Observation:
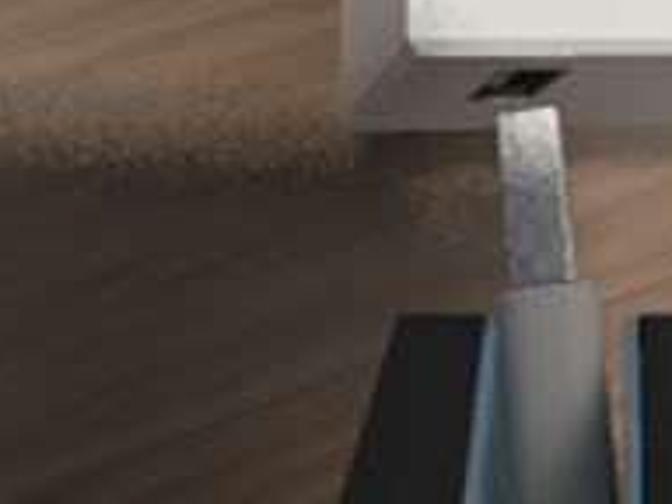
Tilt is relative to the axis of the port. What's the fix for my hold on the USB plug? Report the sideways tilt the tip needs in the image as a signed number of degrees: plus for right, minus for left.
3°
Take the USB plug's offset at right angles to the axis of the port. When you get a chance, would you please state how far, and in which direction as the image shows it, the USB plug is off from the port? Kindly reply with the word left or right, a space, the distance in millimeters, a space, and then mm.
right 0.9 mm
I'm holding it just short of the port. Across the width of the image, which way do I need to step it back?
To the left.
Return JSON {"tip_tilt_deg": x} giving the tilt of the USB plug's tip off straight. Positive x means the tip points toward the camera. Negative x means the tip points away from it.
{"tip_tilt_deg": -3}
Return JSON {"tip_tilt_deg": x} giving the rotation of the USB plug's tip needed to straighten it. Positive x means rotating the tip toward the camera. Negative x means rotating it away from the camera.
{"tip_tilt_deg": 3}
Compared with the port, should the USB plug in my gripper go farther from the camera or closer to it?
It should go farther from the camera.
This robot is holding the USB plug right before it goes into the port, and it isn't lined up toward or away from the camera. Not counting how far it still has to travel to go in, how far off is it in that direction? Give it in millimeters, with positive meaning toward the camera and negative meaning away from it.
+3.1 mm
